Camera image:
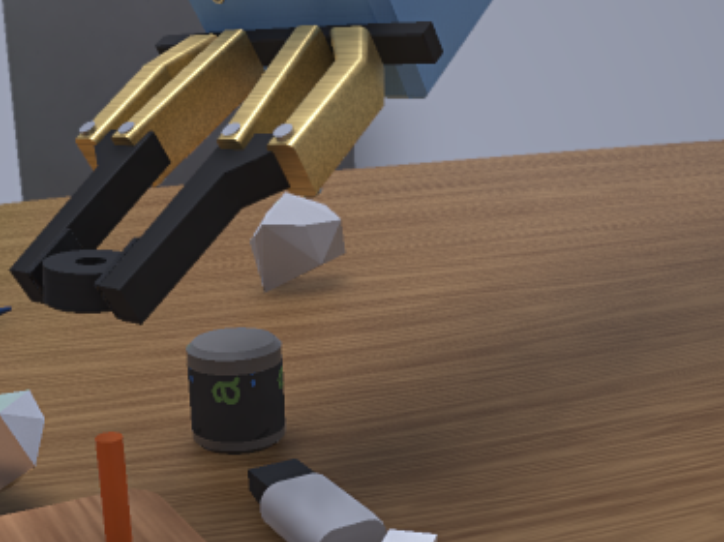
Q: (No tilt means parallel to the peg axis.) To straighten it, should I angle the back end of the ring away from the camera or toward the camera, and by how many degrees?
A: Away from the camera, 2 degrees

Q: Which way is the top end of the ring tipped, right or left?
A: It's tipped right.

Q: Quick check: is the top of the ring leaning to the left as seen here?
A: No.

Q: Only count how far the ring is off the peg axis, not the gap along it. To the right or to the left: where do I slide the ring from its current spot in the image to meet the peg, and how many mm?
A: To the right, 0.8 mm

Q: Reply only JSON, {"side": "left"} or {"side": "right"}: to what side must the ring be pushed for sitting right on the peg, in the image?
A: {"side": "right"}

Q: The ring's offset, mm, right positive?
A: -0.8 mm
